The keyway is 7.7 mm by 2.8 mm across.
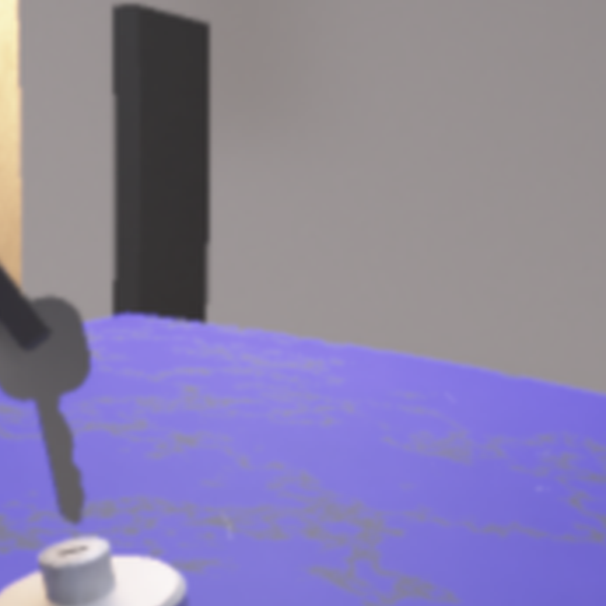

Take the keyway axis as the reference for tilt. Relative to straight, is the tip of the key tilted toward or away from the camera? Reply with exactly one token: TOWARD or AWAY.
TOWARD
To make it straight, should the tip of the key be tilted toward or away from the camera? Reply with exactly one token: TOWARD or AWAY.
AWAY
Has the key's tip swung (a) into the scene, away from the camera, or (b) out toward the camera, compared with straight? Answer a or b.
b
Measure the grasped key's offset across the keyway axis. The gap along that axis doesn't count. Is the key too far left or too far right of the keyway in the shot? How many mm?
Right, 2.5 mm
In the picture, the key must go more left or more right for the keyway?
More left
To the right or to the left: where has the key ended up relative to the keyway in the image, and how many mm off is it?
To the right, 2.5 mm
